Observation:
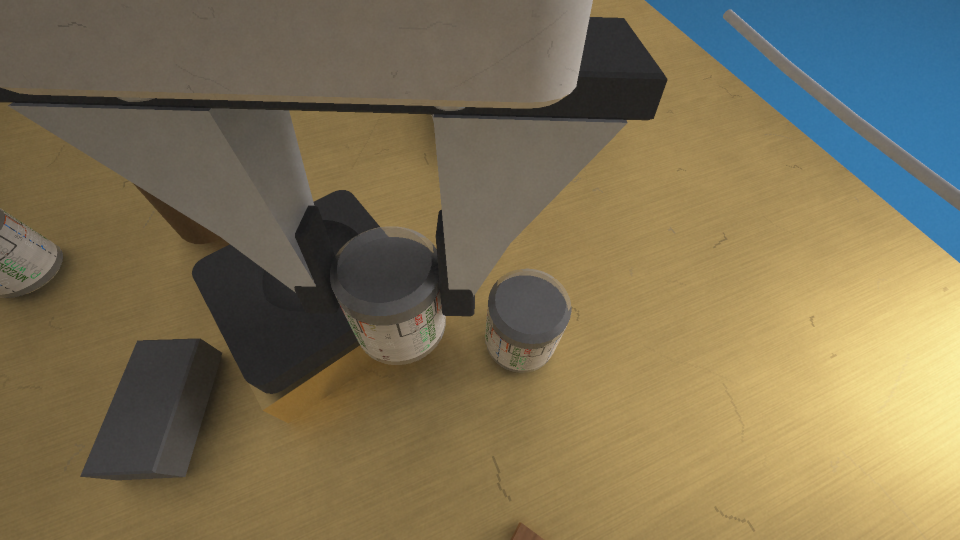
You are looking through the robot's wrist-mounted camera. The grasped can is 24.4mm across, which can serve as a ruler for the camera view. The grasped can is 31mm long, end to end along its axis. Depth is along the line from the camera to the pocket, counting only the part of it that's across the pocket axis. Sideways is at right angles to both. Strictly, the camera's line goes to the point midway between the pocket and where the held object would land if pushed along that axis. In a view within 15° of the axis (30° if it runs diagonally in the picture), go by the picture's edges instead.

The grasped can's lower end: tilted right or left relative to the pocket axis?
Left
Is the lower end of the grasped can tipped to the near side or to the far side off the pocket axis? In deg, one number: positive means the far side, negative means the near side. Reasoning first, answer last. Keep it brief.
Lower end at [402, 326]
30 mm back along its center line: [385, 264]
If it were straight, that would be at [382, 271]
The difference has a component of 5.5 px to the far side
At about 3.86 px/mm, that's 5.5 / 3.86 = 1.4 mm
Its tail end leans asin(1.4 / 30) = 3° that way, so its lower end points to the near side
So: -3
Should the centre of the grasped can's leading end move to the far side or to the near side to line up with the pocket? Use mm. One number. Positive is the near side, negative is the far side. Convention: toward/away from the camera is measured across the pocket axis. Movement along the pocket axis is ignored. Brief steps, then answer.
Lower end at [402, 326], pocket at [312, 262]
Gap along the axis ≈ 1.9 mm
Pushed straight in, it lands at [403, 328]
Its miss has a component of 99.4 px to the near side
Scale that way ≈ 2.87 px/mm
Offset = 99.4 / 2.87 = 34.6 mm
So: -34.6
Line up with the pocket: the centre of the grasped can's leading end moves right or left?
Left
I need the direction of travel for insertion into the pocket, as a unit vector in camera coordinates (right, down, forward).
[-0.03, 0.52, 0.85]
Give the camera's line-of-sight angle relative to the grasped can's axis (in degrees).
28
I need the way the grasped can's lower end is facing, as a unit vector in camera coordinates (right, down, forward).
[-0.04, 0.57, 0.82]
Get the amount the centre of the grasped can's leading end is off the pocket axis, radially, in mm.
37.5
